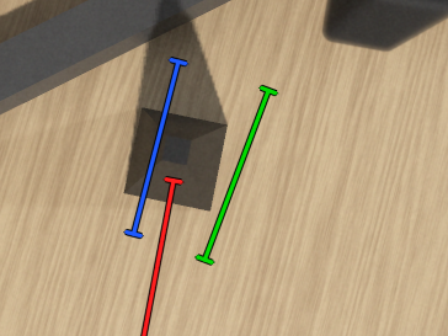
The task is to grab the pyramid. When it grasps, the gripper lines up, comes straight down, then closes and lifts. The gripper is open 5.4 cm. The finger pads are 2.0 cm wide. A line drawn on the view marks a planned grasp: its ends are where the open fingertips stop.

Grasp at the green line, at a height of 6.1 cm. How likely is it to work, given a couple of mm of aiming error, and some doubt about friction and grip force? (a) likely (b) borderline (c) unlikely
c
